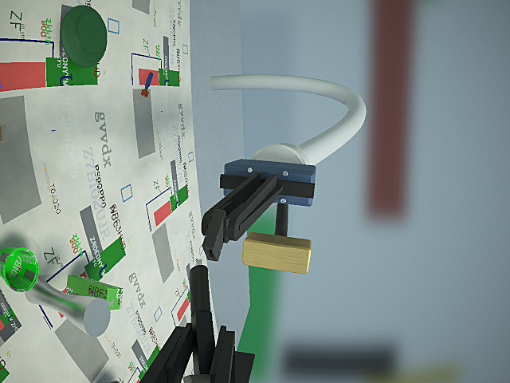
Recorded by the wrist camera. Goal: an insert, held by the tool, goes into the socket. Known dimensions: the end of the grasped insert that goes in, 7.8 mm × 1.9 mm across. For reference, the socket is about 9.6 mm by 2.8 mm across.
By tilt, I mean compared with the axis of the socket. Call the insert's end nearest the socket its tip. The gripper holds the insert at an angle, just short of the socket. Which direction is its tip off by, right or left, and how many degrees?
Left, 18 degrees

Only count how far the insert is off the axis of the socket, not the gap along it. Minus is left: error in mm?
-4 mm

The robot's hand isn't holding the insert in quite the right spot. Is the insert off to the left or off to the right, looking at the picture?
It's off to the left.

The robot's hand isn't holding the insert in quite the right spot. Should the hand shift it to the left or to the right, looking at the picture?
It should shift it to the right.

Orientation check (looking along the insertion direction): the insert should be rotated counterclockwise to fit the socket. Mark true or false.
True
